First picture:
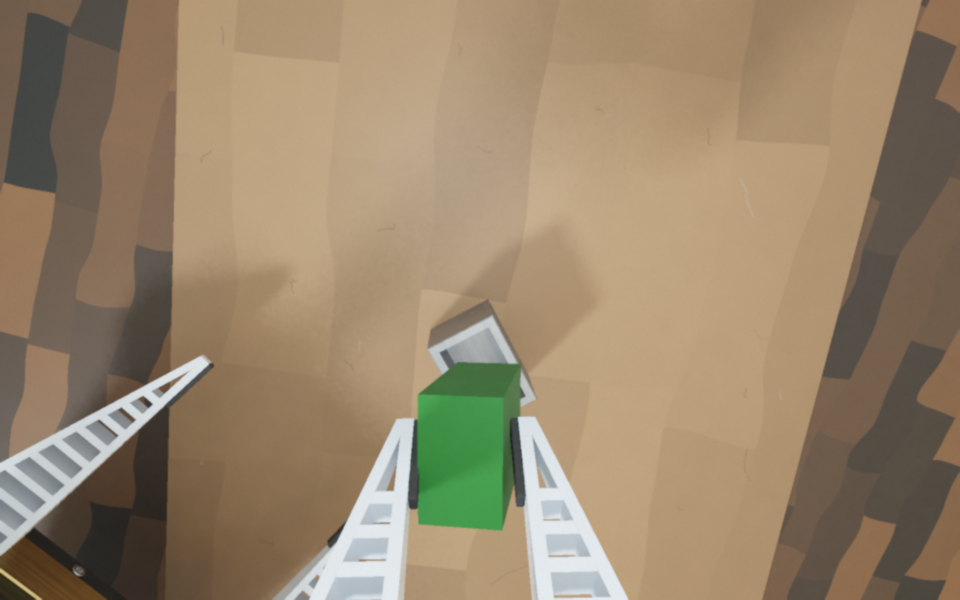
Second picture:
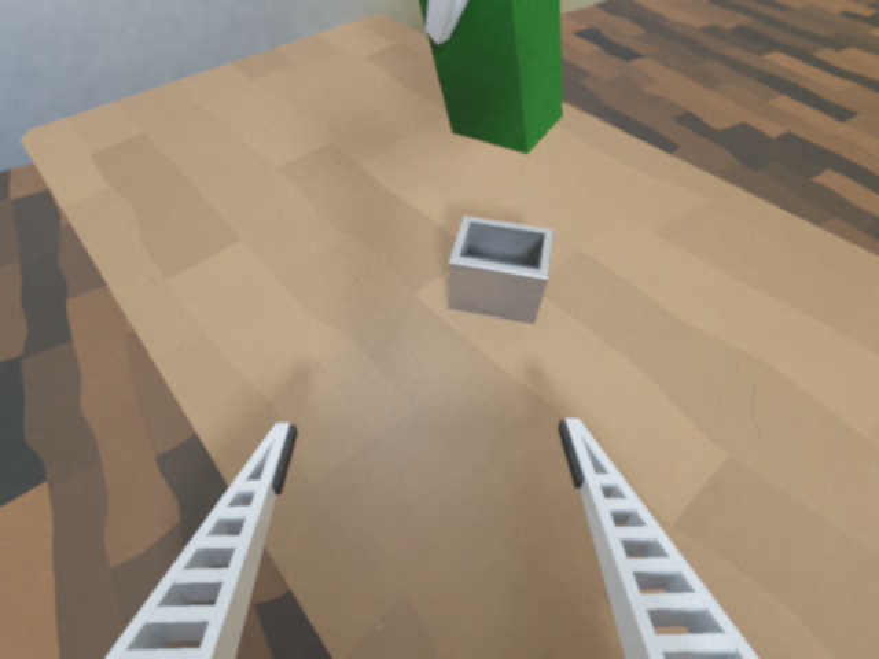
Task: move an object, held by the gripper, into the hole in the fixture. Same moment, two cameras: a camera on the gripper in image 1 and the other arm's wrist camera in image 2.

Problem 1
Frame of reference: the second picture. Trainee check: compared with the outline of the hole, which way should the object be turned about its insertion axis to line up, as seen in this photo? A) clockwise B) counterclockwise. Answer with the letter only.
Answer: B
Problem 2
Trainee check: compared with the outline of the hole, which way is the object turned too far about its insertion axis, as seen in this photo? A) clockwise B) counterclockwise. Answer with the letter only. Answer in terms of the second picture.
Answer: A
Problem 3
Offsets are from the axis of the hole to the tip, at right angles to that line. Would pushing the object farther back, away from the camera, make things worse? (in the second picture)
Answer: Yes
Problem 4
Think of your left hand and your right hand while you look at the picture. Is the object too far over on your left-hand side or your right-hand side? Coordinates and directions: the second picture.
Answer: It's too far over on the left-hand side.
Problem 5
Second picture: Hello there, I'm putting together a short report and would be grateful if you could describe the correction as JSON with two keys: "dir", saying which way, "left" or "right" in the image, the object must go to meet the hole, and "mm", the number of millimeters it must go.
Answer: {"dir": "right", "mm": 5}
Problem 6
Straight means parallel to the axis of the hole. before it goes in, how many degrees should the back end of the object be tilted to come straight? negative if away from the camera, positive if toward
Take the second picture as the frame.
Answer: -5°
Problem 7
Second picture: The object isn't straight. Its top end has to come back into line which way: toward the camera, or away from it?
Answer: away
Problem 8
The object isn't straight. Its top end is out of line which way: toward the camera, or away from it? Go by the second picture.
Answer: toward
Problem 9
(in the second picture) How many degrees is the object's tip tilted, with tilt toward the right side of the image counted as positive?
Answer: 14°
